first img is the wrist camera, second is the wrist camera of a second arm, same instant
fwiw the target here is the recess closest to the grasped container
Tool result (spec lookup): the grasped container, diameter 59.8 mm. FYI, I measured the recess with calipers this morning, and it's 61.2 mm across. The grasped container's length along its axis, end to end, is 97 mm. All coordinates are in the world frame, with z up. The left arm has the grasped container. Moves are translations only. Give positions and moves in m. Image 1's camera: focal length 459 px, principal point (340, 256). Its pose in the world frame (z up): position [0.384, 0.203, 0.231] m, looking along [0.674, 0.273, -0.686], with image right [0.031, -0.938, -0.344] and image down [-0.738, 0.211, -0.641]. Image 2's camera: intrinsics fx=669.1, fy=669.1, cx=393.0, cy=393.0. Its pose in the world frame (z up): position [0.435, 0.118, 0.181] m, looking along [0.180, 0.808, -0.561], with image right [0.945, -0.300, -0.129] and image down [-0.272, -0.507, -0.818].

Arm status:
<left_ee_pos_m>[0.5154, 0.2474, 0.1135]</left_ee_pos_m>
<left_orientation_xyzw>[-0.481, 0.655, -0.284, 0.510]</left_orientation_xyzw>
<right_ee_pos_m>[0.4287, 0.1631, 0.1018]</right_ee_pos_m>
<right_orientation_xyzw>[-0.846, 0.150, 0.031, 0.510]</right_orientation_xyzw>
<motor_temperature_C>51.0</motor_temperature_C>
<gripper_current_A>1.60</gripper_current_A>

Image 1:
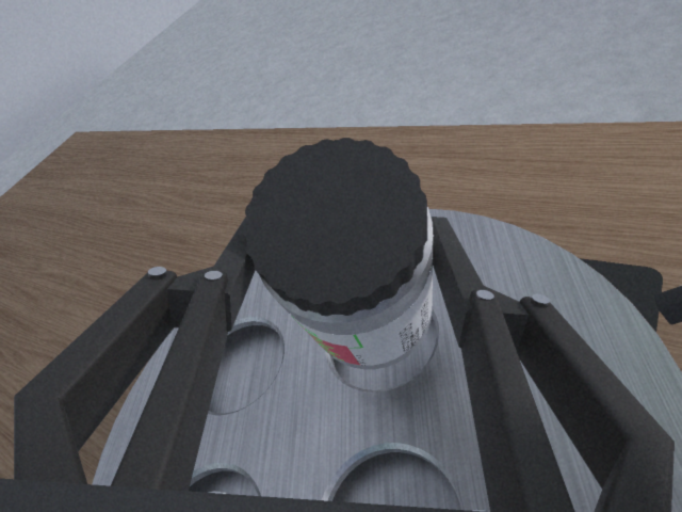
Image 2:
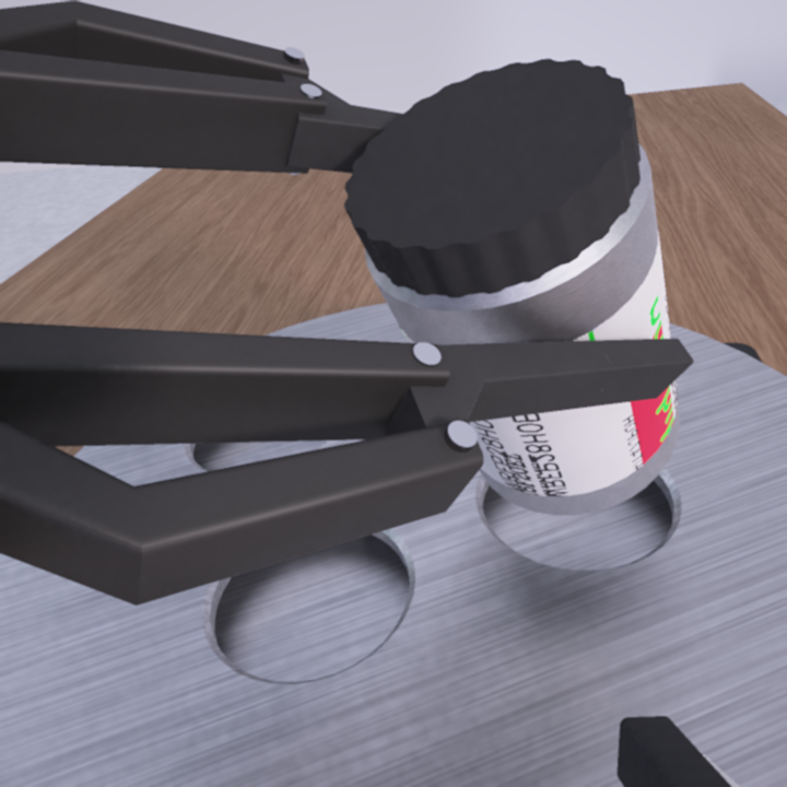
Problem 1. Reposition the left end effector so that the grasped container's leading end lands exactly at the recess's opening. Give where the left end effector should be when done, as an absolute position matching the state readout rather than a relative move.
[0.5201, 0.2518, 0.0813]

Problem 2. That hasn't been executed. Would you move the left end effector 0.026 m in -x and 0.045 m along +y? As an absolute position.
[0.4894, 0.2924, 0.1135]
